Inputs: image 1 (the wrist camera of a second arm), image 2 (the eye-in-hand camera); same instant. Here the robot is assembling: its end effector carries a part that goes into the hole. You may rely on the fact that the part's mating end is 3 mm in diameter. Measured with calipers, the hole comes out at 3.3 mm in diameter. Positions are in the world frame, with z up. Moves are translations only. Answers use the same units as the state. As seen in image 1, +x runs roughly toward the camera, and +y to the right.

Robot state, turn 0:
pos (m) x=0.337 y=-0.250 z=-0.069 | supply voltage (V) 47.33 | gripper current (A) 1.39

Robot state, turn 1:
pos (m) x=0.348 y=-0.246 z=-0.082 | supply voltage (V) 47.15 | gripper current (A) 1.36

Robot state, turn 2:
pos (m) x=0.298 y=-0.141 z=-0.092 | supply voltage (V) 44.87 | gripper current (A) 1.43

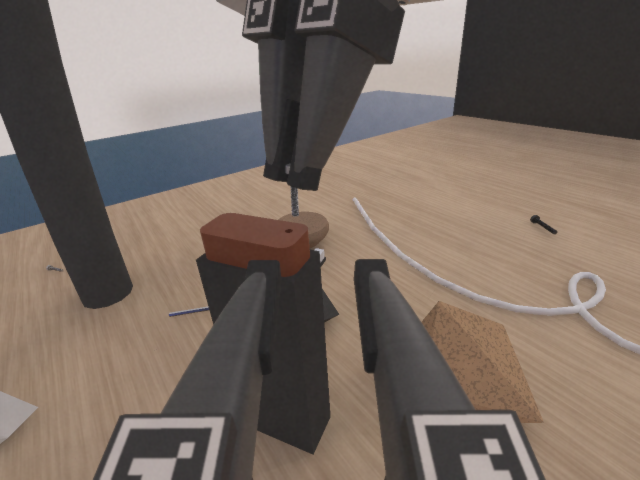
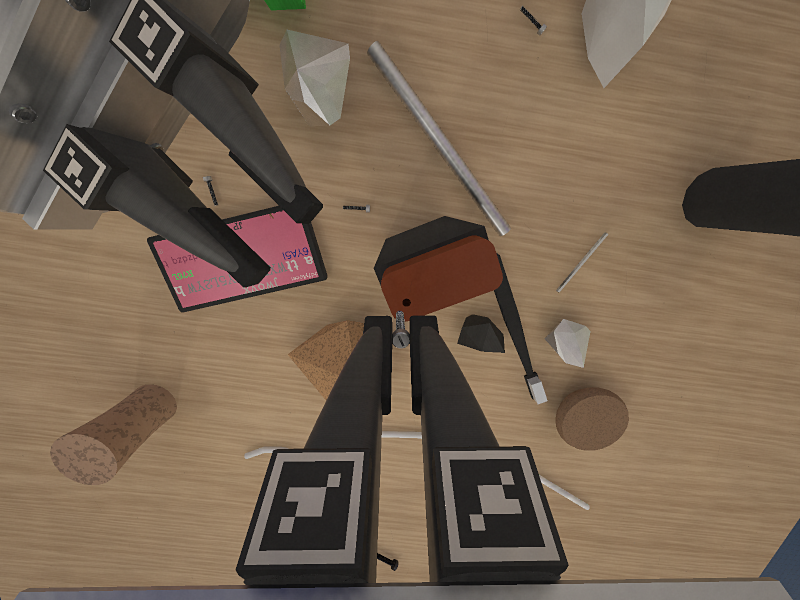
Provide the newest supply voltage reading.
44.87 V
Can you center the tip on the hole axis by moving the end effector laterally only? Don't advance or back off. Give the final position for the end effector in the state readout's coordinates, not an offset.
x=0.297 y=-0.144 z=-0.092
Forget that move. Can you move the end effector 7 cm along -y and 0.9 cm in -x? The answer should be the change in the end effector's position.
x=-0.009 y=-0.070 z=0.000
